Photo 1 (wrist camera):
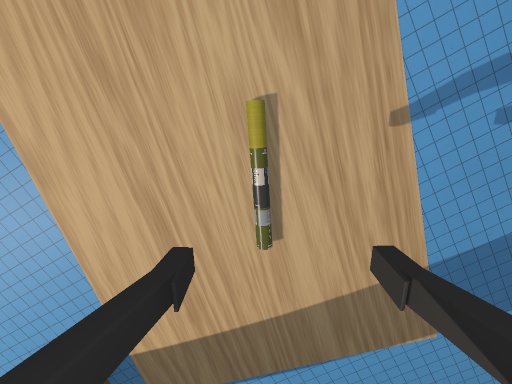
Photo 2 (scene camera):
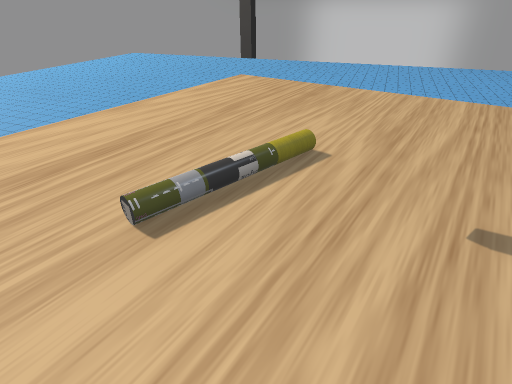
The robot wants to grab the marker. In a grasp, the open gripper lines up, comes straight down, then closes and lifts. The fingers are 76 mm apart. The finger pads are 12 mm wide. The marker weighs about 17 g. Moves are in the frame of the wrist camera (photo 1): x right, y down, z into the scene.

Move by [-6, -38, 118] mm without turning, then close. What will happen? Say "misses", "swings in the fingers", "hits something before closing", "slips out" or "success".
misses

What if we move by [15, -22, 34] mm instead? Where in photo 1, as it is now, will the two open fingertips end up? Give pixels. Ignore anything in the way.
[235, 204] and [369, 202]
